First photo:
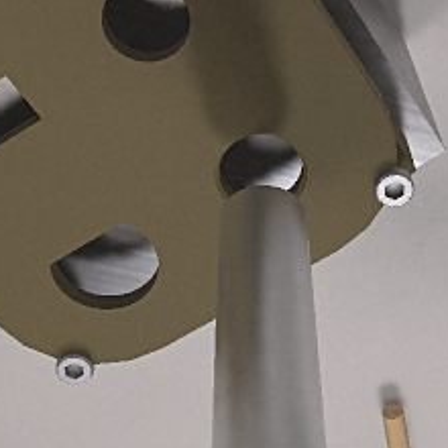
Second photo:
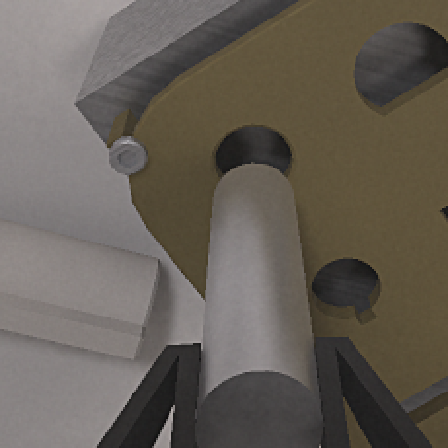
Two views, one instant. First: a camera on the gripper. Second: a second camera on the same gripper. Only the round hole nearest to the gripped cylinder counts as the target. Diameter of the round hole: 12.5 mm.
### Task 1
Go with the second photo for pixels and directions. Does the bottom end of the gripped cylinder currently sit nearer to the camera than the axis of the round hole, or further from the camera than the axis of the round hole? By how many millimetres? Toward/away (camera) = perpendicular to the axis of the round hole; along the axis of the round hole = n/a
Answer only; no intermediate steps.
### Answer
0.2 mm nearer
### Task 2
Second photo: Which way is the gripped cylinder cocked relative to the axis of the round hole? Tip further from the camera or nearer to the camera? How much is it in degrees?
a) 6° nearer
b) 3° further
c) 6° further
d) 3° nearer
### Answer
c
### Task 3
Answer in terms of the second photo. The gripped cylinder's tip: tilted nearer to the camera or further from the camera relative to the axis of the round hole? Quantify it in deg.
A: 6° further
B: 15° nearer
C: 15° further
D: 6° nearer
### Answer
A
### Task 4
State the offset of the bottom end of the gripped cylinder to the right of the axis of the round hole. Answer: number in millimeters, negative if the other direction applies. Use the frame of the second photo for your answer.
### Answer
-0.1
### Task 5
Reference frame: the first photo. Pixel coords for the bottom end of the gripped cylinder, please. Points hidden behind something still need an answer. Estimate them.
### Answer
(263, 221)
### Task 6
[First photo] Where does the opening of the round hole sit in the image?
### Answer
(261, 174)
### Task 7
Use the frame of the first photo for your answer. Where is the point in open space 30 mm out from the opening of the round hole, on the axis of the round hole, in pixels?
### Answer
(263, 293)
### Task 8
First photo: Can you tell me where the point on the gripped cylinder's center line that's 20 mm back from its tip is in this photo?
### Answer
(265, 323)
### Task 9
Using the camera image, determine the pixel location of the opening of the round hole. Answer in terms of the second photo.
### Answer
(254, 163)
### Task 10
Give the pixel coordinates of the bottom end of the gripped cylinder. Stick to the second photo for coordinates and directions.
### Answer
(254, 201)
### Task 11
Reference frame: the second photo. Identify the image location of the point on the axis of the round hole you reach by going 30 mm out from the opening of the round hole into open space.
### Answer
(256, 264)
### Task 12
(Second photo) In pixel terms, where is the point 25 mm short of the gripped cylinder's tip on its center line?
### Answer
(256, 278)
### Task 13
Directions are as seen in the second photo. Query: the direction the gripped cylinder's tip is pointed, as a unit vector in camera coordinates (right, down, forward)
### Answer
[-0.08, -0.22, 0.97]
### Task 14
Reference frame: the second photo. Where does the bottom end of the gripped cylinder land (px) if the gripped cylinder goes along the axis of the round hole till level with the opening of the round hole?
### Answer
(253, 162)
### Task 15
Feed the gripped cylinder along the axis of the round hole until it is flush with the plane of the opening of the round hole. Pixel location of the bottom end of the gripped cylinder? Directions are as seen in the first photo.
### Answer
(261, 175)
